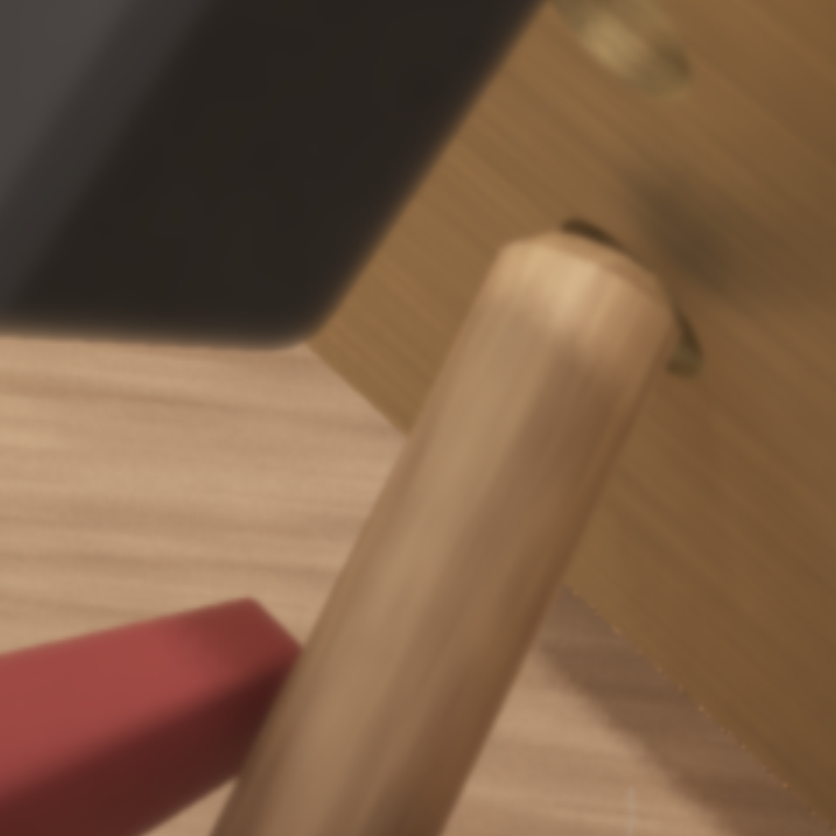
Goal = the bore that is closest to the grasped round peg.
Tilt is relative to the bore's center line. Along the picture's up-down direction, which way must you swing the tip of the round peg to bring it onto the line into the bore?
Downward
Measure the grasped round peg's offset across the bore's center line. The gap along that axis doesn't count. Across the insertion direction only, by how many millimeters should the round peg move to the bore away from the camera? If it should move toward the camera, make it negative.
+8 mm
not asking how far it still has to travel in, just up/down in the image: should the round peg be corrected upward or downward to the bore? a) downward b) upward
a
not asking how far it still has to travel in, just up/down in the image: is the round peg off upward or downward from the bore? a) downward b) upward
b
